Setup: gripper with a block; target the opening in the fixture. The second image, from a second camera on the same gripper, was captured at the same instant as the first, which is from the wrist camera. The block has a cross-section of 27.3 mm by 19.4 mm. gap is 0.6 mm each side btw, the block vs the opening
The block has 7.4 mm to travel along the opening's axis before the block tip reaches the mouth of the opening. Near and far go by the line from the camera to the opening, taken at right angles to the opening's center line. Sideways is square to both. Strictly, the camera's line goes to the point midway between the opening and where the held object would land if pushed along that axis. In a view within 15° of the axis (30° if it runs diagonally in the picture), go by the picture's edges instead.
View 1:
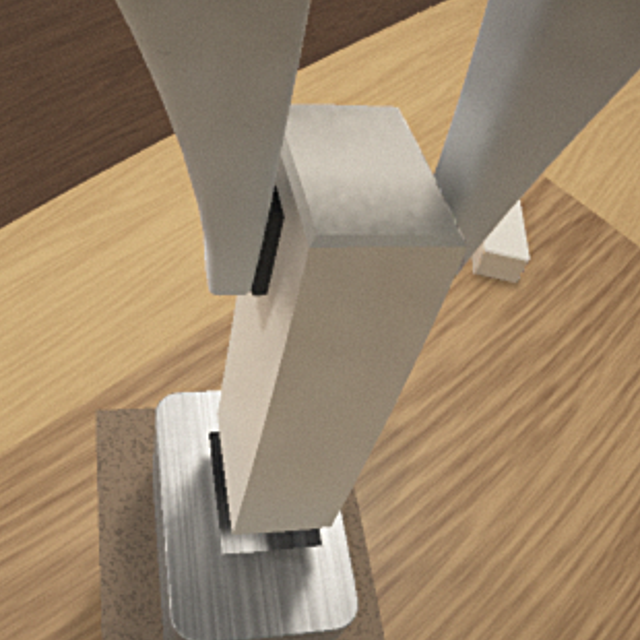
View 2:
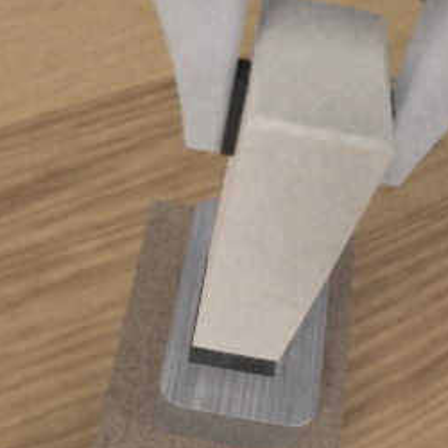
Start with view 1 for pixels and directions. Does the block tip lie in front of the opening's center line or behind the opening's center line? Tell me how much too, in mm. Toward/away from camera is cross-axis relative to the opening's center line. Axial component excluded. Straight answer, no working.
0.0 mm
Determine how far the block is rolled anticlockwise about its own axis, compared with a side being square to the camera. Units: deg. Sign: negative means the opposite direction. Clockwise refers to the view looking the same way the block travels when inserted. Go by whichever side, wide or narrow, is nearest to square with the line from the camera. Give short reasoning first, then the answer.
Across its tip, its midline runs from (229, 473) to (313, 468)
Square to the camera, that would run from (230, 458) to (312, 484)
So it's rolled about 24° anticlockwise
Final answer: +24
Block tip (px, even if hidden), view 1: (271, 471)
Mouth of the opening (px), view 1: (263, 487)
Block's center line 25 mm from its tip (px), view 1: (294, 401)
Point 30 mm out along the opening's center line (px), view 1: (289, 408)
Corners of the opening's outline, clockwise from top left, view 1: (208, 432), (300, 427), (322, 546), (222, 553)
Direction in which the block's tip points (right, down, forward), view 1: [0.00, 0.63, 0.77]
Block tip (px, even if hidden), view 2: (243, 300)
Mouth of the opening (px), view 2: (240, 315)
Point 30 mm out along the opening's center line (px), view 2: (262, 254)
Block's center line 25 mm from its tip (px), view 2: (262, 247)
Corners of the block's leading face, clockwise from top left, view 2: (214, 247), (284, 260), (273, 358), (197, 344)
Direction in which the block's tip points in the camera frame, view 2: [0.01, 0.55, 0.84]
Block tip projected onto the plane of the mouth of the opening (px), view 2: (238, 313)
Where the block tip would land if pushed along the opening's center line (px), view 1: (266, 488)
